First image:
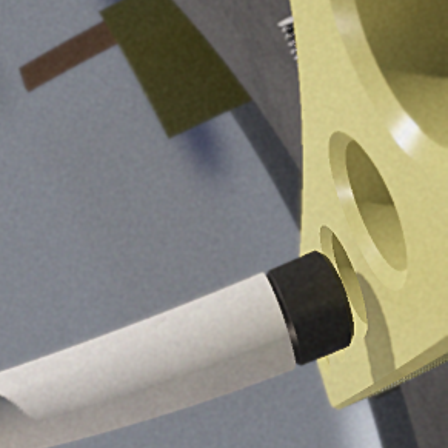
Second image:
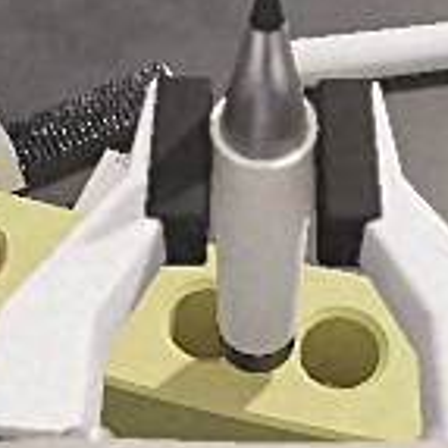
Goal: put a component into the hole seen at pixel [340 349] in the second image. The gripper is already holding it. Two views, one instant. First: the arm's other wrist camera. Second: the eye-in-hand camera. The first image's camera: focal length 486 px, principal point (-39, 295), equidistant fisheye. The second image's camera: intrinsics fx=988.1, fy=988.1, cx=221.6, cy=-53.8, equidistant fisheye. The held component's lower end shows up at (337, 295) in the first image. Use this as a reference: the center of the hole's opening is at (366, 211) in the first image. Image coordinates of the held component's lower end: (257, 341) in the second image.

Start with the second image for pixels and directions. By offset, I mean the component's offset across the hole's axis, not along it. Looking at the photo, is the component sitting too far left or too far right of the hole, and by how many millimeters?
Too far left, 16.8 mm
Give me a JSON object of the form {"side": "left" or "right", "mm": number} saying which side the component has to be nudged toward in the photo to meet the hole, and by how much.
{"side": "right", "mm": 16.8}
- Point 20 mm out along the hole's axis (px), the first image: (228, 271)
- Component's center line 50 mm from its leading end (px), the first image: (49, 401)
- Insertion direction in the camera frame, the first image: [0.80, -0.36, -0.48]
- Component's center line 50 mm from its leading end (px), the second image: (261, 207)
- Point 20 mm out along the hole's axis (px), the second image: (349, 305)
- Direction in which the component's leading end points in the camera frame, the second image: [0.01, 0.74, 0.67]
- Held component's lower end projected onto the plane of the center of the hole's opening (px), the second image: (256, 351)
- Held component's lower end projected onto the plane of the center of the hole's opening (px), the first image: (363, 284)
